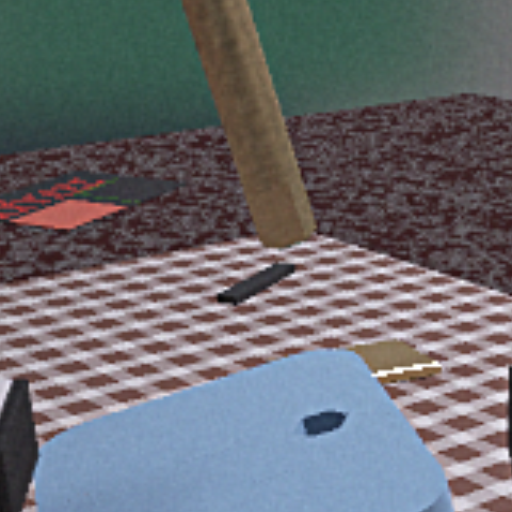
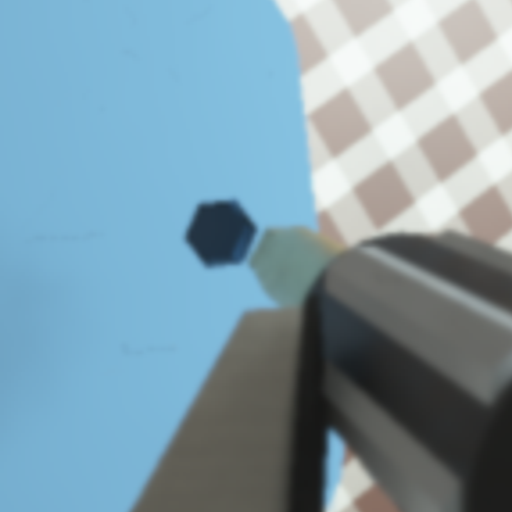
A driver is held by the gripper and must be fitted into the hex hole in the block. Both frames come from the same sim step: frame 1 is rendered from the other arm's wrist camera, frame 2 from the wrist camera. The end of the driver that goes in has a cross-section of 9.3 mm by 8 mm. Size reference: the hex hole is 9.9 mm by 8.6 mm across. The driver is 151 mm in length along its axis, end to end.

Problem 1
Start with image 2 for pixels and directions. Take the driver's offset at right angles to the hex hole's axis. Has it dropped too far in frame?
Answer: Yes
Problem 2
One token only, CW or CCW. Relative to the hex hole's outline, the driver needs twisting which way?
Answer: CCW
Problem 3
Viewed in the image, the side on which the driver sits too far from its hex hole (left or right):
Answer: Right
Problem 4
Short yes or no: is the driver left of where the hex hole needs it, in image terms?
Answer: No
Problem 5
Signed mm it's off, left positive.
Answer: -3.1 mm
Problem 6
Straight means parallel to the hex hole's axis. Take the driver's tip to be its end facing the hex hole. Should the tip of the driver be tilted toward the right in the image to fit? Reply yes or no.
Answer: no
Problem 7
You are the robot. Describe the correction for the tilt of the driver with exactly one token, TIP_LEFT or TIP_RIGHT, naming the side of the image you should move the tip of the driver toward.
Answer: TIP_LEFT
